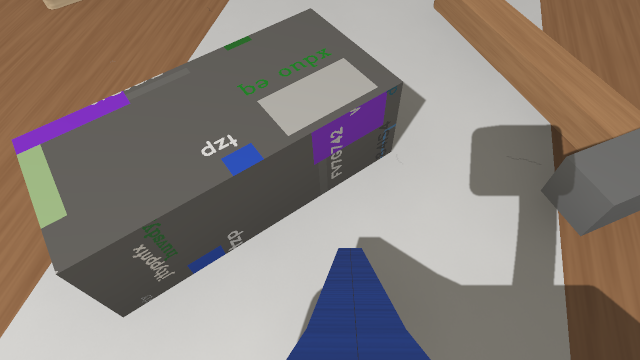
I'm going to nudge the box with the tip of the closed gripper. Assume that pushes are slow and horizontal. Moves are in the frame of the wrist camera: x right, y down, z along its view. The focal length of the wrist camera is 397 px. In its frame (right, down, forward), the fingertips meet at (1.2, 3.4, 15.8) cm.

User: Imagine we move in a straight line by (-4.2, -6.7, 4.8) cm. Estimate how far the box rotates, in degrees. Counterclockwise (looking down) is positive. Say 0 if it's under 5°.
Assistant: 36

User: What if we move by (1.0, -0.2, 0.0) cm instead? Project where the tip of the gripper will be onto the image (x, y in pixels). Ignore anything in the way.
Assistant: (374, 260)

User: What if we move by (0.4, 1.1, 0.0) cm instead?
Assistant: (359, 291)

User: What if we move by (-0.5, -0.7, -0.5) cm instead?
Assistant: (339, 249)

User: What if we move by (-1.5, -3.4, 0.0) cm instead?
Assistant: (312, 179)
